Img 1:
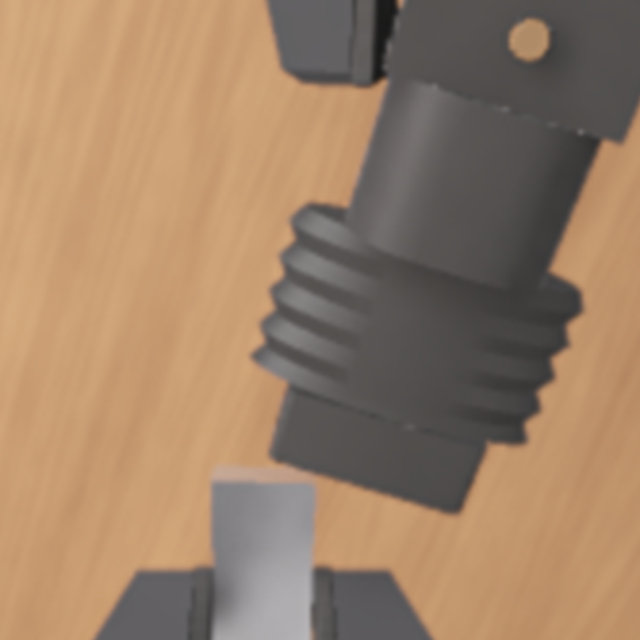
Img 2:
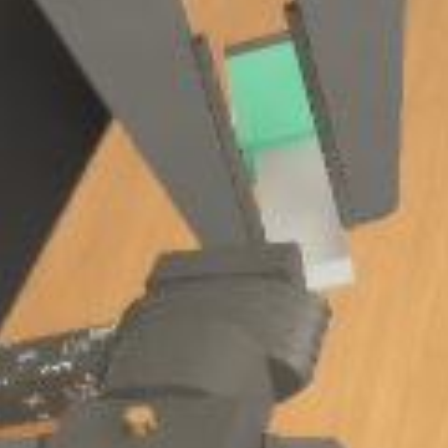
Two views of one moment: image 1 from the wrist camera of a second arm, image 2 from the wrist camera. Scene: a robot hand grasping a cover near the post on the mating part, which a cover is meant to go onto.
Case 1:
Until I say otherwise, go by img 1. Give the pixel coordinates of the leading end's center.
x=365, y=464

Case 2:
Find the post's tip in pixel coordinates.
x=264, y=474

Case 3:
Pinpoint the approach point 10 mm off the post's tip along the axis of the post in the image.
x=264, y=393

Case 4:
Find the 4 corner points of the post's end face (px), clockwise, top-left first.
x=214, y=465, x=316, y=469, x=315, y=484, x=210, y=480

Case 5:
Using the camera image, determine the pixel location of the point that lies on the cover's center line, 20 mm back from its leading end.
x=425, y=296

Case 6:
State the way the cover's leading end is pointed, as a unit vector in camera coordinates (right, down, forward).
[-0.26, 0.82, 0.51]

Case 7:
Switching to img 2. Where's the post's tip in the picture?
x=313, y=278

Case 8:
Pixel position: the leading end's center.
x=235, y=286

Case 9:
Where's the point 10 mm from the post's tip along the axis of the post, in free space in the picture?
x=320, y=310

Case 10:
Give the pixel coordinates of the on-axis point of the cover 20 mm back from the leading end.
x=205, y=360

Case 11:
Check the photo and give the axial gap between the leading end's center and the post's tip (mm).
3.2

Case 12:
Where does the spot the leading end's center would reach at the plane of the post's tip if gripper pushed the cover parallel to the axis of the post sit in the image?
x=234, y=276

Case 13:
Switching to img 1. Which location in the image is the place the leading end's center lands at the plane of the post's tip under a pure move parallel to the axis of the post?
x=364, y=490

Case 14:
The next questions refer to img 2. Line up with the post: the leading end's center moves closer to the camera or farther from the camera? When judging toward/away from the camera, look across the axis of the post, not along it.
Farther

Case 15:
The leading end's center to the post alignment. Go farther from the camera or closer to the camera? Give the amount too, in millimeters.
2.8 mm farther

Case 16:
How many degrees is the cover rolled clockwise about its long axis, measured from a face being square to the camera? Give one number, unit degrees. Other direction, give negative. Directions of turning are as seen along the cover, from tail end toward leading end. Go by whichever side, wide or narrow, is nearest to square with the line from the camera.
-29.7

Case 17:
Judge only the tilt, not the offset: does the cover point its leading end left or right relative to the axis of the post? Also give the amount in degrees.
15.4° right

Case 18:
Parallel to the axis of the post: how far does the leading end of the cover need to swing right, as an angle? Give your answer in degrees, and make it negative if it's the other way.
-15.4
